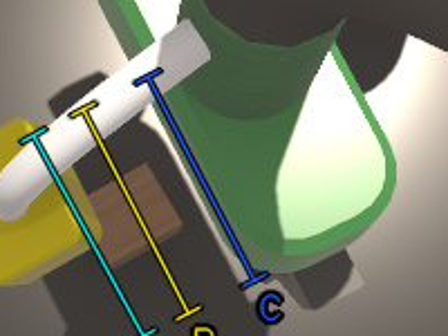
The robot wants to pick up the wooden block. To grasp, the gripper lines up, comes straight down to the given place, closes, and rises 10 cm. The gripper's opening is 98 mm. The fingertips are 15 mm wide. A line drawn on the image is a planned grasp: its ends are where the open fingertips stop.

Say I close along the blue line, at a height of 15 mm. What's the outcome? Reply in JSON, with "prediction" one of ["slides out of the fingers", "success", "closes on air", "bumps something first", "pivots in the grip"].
{"prediction": "closes on air"}
